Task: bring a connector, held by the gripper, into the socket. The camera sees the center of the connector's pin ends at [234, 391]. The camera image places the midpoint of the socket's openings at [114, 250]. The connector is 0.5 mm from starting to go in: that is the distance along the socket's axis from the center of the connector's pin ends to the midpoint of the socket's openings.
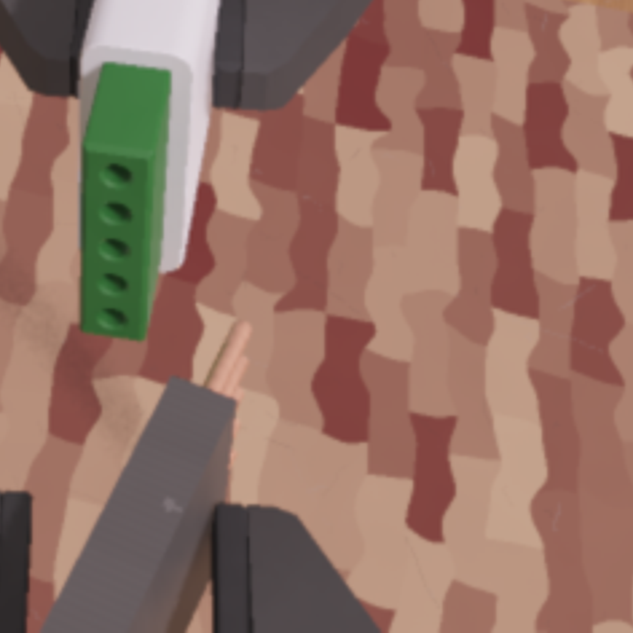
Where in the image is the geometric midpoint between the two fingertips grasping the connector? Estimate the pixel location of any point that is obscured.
[122, 514]
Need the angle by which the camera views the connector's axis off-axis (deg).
54°
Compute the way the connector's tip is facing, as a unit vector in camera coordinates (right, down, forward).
[0.45, -0.59, 0.67]
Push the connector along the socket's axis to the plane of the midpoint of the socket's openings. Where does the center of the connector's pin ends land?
[235, 385]
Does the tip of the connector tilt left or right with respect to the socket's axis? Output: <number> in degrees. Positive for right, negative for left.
14
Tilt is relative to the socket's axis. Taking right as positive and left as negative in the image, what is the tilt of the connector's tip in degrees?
14°
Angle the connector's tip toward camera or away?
away
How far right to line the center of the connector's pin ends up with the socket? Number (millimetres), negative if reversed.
-10
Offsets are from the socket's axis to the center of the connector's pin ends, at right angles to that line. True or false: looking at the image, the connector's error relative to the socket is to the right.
True
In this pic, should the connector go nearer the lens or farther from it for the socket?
Nearer
